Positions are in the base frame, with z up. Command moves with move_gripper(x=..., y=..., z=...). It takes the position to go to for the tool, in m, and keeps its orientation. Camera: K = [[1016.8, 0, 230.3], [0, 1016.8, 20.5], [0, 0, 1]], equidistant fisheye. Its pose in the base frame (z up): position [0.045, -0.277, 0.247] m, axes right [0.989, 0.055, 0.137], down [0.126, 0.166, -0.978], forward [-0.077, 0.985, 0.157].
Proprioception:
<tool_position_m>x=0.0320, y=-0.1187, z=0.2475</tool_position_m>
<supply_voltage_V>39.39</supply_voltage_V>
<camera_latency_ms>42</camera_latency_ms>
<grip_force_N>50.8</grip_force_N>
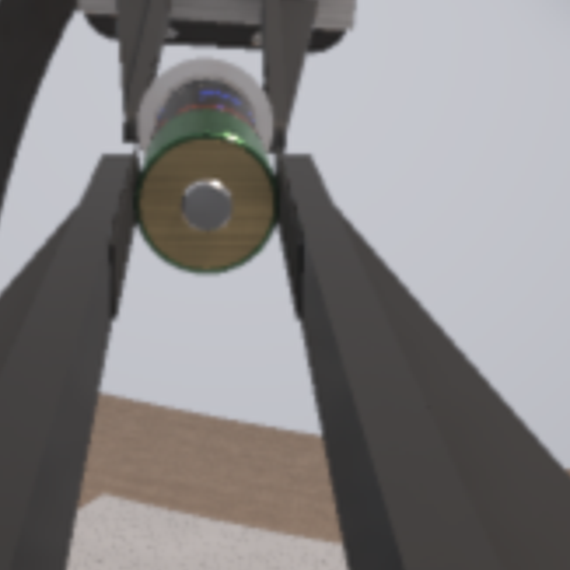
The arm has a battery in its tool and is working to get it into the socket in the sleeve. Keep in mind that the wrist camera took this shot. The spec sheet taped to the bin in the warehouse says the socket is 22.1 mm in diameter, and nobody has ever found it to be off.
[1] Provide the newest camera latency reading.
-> 42 ms

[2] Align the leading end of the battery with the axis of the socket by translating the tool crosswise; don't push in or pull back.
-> move_gripper(x=0.0318, y=-0.1188, z=0.2495)
